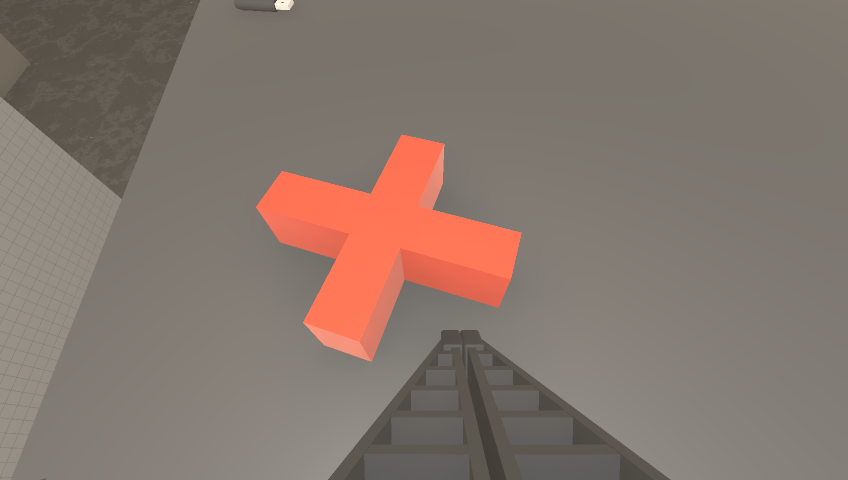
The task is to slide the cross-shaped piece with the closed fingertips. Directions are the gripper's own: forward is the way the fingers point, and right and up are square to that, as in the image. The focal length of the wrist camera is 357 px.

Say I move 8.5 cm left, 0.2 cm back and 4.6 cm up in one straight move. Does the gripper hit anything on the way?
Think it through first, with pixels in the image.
Path of the gripper's tip: (459, 352) to (247, 244)
Height above the table: 0.6 cm to 3.5 cm
After 2.7 cm, a finger hits the cross-shaped piece at (383, 302).
Answer: Yes.

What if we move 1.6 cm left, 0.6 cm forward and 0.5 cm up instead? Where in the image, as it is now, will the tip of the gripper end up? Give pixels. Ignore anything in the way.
(421, 336)
